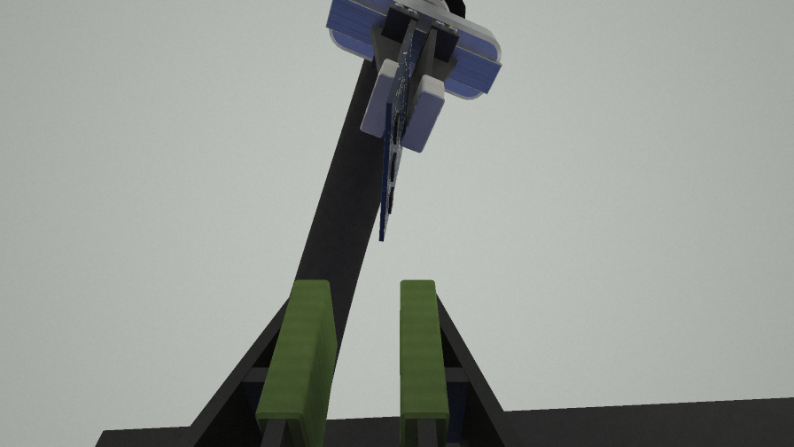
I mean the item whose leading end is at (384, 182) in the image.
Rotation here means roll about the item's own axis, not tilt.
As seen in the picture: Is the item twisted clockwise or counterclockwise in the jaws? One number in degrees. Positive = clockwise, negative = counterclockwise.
-16
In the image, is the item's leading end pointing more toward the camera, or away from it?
Toward
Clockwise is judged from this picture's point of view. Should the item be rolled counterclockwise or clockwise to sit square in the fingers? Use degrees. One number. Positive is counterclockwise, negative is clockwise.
-16
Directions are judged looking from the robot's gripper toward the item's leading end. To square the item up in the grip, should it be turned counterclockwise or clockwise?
Counterclockwise
